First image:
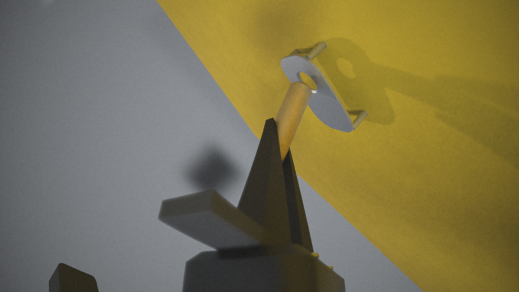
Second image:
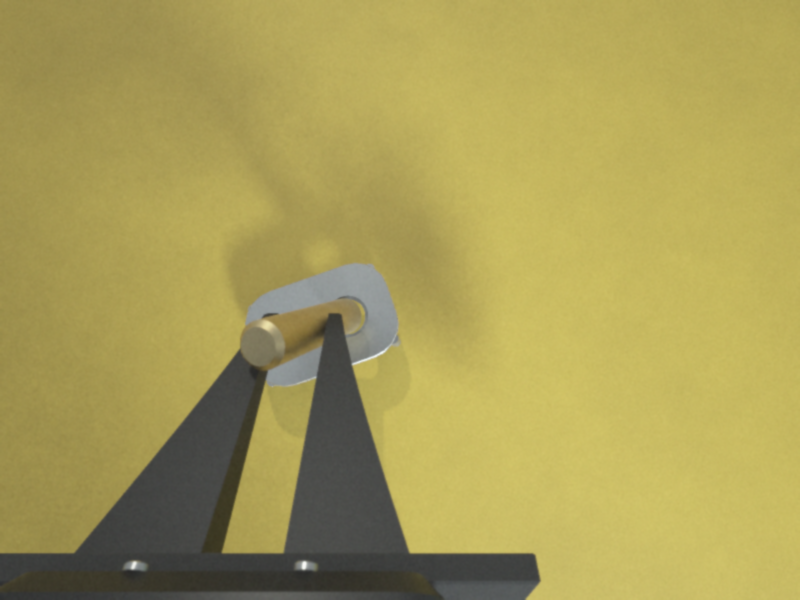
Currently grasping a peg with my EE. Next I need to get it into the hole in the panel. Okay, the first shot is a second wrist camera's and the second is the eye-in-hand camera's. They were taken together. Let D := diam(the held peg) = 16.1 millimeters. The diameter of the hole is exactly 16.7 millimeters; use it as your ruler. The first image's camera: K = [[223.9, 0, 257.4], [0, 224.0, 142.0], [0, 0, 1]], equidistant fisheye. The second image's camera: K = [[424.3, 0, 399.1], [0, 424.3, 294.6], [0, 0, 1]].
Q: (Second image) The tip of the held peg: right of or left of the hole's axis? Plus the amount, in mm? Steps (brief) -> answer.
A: Leading end at (346, 315), hole at (347, 316)
Gap along the axis ≈ 5.2 mm
Pushed straight in, it lands at (348, 317)
Its miss has a component of 1.6 px right
Scale that way ≈ 2.11 px/mm
Offset = 1.6 / 2.11 = 0.8 mm
Final answer: 0.8 mm right
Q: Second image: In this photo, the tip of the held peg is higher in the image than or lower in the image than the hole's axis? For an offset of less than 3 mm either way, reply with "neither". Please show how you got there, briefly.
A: Leading end at (346, 315), hole at (347, 316)
Gap along the axis ≈ 5.2 mm
Pushed straight in, it lands at (348, 317)
Its miss has a component of 0.8 px down in the image
Scale that way ≈ 2.12 px/mm
Offset = 0.8 / 2.12 = 0.4 mm
Final answer: neither
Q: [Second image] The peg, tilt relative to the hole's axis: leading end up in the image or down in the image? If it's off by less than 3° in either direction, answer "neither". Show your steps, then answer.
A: Leading end at (346, 315)
50 mm back along its center line: (288, 336)
If it were straight, that would be at (319, 292)
The difference has a component of 41.4 px down in the image
At about 2.89 px/mm, that's 41.4 / 2.89 = 14.3 mm
Its back end leans asin(14.3 / 50) = 17° that way, so its leading end points up in the image
Final answer: up
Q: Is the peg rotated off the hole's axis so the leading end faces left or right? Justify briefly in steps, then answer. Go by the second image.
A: Leading end at (346, 315)
50 mm back along its center line: (288, 336)
If it were straight, that would be at (319, 292)
The difference has a component of 31.8 px left
At about 2.87 px/mm, that's 31.8 / 2.87 = 11.1 mm
Its back end leans asin(11.1 / 50) = 13° that way, so its leading end points right
Final answer: right
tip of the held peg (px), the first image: (302, 86)
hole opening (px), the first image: (307, 82)
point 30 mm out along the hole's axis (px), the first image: (277, 111)
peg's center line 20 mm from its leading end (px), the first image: (291, 111)
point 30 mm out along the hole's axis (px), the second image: (333, 304)
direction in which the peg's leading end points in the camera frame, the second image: [0.28, -0.10, 0.95]
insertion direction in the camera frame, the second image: [0.07, 0.20, 0.98]
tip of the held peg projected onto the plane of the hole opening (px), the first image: (306, 81)
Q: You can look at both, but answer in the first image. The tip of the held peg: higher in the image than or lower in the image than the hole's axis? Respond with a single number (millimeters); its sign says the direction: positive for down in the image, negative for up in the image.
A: -0.4
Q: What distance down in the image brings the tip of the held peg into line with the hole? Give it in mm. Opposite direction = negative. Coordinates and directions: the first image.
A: 0.4
